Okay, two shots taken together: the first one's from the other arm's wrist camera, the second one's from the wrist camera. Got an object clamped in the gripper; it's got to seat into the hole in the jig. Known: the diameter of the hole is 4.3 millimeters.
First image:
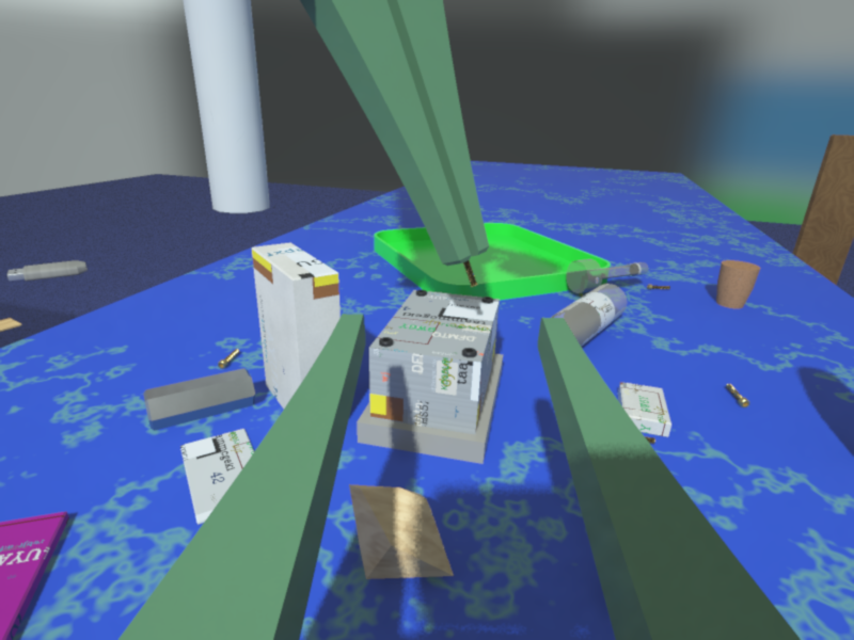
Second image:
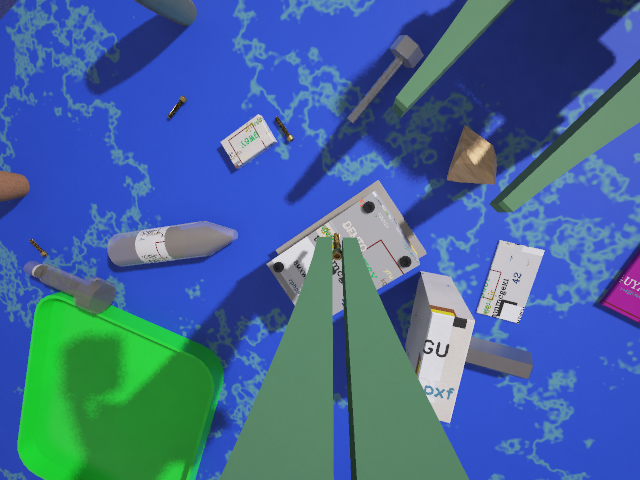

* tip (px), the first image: (474,285)
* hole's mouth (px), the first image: (459,326)
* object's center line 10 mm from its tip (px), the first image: (466,262)
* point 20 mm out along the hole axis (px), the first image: (462,284)
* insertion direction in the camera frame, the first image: [-0.03, 0.92, 0.39]
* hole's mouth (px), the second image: (336,246)
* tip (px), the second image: (336,235)
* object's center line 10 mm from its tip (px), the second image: (336,246)
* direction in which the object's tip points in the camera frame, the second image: [0.03, -0.52, 0.85]
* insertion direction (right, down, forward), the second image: [0.21, -0.17, 0.96]
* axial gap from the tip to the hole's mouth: 23.2 mm
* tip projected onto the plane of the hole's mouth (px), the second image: (343,228)
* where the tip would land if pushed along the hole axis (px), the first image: (470,335)
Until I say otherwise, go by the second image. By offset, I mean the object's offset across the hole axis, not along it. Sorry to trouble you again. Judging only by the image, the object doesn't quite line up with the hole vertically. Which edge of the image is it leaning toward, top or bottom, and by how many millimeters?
Top, 10.2 mm
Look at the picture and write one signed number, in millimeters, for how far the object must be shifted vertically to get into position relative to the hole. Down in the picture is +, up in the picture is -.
+10.2 mm
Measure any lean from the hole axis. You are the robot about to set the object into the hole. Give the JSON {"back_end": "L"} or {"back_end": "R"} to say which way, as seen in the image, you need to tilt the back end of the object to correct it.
{"back_end": "L"}
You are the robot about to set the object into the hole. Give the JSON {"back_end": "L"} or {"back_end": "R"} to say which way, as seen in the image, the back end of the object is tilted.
{"back_end": "R"}
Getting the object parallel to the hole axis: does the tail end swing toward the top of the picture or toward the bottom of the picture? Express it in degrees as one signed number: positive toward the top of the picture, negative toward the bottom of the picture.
+21.4
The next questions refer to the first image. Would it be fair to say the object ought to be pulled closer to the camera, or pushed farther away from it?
pushed
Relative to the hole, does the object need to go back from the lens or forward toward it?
Back from the lens, 9.6 mm.
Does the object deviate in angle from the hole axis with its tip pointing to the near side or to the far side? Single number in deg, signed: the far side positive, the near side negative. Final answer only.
-7.5
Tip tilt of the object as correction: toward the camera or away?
As correction, the tip should be tilted 7.5° away from the camera.
